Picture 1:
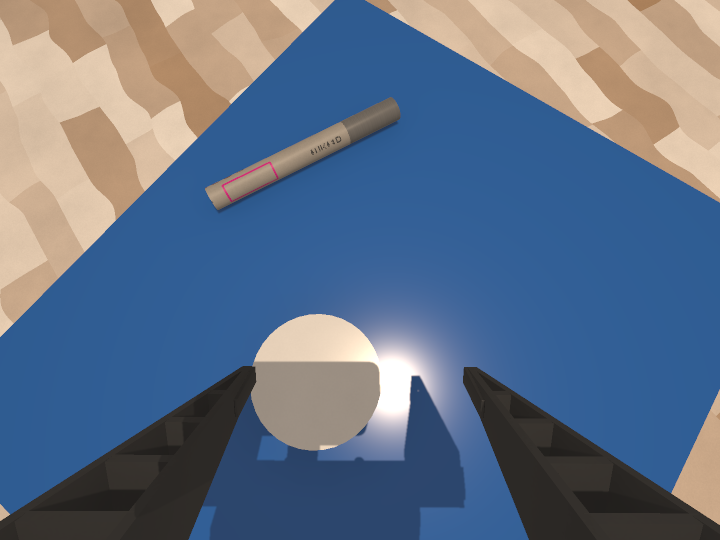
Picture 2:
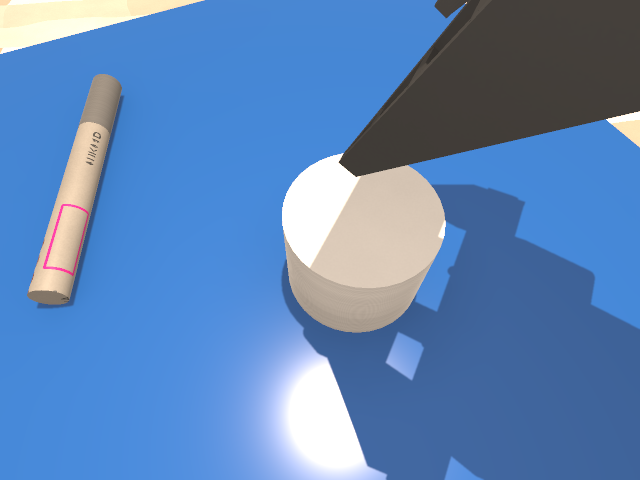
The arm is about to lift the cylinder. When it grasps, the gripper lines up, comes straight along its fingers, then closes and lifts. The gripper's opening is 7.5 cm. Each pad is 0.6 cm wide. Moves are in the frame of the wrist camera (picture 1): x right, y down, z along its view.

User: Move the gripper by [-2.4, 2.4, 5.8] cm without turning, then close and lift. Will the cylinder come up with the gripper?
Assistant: Yes

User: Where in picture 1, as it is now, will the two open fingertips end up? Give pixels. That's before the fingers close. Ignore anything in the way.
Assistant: [238, 391] and [386, 391]

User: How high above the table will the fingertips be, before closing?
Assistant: 3.4 cm
